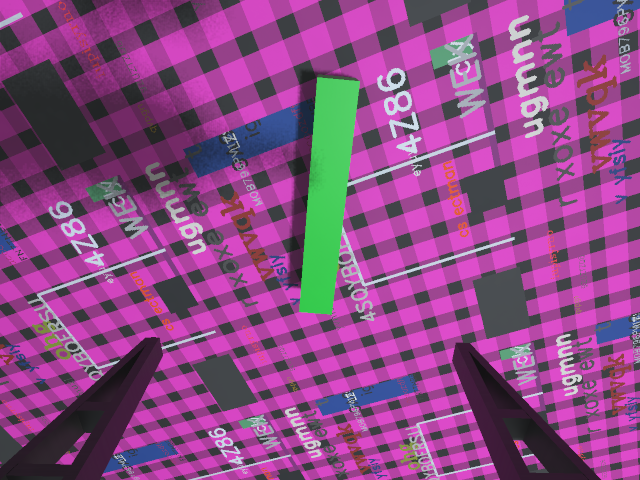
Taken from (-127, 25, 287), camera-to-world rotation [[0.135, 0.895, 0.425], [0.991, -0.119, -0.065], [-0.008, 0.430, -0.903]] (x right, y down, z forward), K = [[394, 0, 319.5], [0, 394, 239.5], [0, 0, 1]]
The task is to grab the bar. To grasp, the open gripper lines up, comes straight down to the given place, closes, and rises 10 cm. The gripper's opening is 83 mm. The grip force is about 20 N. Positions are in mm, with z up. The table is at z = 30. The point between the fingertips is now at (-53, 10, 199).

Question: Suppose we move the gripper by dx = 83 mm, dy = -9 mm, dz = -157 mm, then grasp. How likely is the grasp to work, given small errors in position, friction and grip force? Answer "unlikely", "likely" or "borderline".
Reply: likely
